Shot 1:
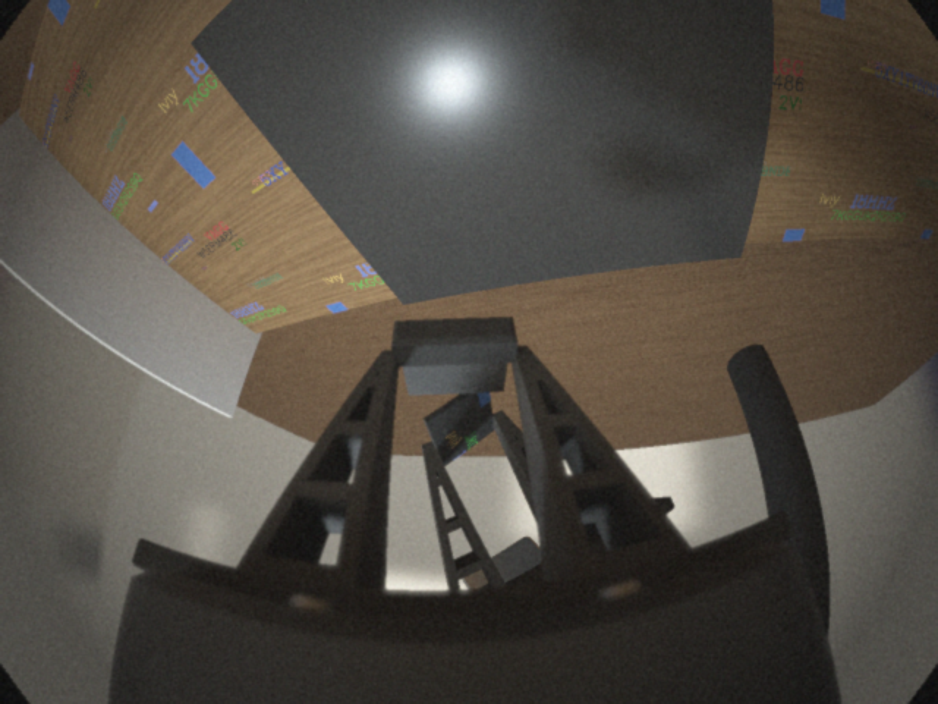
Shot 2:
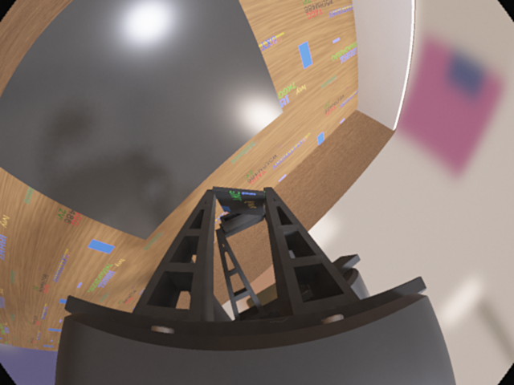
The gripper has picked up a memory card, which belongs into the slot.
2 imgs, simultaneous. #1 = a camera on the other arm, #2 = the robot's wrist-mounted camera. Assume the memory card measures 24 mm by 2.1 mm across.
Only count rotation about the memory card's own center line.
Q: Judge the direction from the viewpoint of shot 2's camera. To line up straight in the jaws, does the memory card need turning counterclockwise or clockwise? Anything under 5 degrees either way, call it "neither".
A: counterclockwise
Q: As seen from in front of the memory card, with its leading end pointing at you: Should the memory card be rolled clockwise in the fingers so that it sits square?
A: yes
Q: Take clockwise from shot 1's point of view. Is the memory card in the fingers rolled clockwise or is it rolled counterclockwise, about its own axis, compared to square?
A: counterclockwise
